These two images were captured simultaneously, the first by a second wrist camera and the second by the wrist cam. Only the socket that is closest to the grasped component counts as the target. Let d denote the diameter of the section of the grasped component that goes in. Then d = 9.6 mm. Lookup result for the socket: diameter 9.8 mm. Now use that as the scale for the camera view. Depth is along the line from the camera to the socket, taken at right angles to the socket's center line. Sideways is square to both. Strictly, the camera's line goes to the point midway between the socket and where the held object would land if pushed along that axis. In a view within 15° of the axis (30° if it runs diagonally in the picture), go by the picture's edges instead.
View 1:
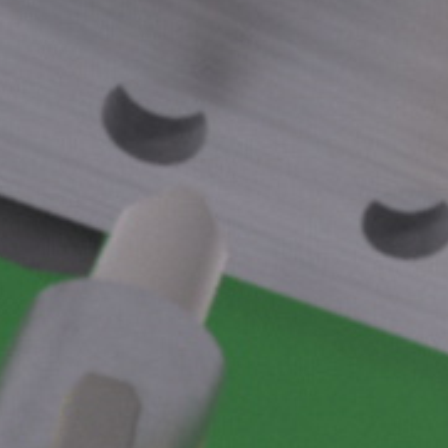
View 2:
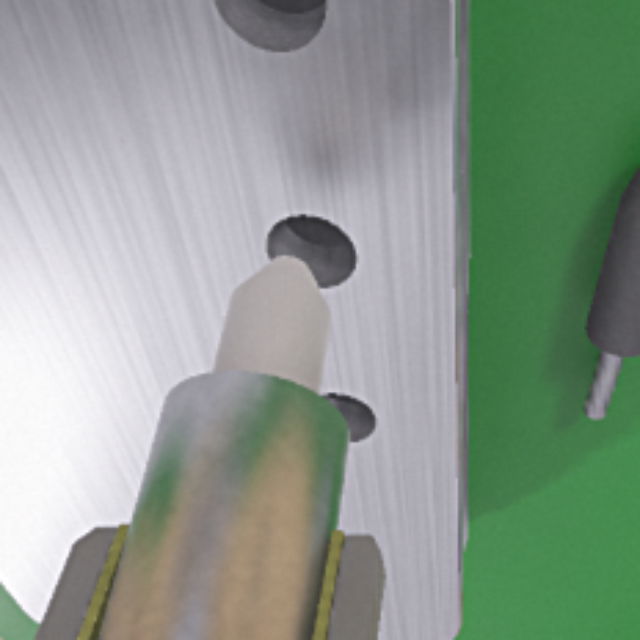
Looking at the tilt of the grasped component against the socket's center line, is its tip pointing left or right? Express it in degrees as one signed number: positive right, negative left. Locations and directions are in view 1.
7

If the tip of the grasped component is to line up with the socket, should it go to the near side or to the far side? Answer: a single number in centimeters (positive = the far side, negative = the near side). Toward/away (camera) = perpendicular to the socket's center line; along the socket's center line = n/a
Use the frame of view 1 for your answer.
-0.05

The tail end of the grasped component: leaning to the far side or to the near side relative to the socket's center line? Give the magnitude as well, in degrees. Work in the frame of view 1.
0°

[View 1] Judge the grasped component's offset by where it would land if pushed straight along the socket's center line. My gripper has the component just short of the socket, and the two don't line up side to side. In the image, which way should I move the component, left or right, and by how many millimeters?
Left, 4.6 mm

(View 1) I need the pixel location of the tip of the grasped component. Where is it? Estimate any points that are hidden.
(188, 203)

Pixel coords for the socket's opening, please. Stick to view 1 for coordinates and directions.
(154, 123)

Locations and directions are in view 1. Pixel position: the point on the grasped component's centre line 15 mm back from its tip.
(139, 319)

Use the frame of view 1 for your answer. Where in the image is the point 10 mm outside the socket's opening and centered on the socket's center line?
(136, 193)

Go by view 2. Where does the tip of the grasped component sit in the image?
(289, 270)

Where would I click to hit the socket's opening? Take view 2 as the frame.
(311, 253)

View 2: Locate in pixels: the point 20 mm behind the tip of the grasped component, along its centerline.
(256, 436)

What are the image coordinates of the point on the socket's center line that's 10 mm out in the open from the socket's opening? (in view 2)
(295, 313)

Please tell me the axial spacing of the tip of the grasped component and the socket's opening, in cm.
0.89

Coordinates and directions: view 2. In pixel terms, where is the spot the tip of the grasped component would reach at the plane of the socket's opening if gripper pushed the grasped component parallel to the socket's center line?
(304, 217)

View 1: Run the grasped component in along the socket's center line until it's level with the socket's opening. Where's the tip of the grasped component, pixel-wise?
(201, 141)
